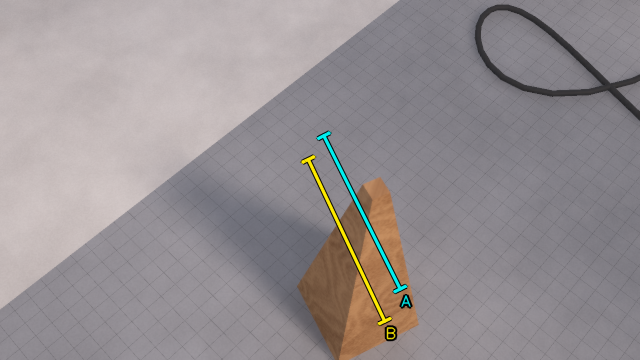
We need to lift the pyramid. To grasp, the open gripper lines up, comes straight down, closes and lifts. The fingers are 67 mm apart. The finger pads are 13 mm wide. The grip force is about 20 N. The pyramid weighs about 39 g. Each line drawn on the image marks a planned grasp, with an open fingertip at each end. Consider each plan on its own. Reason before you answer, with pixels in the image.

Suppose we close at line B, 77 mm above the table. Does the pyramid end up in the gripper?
Open fingertips: [308, 159] and [384, 321]
Way in: clear.
The fingers overlap it by 19 mm from their tips.
Width at the pads: 14 mm
Once gripped, the pads press on it about 10° from head-on.
Weight: about 39 g
Center of mass: [361, 278], 6 mm horizontally from the middle of where it's gripped
The pads can hold that.
Answer: Yes

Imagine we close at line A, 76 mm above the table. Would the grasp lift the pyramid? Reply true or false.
Open fingertips: [323, 135] and [400, 288]
Way in: clear.
The fingers overlap it by 24 mm from their tips.
Width at the pads: 15 mm
Once gripped, the pads press on it about 10° from head-on.
Weight: about 39 g
Center of mass: [361, 278], 1 mm horizontally from the middle of where it's gripped
The pads can hold that.
Answer: true
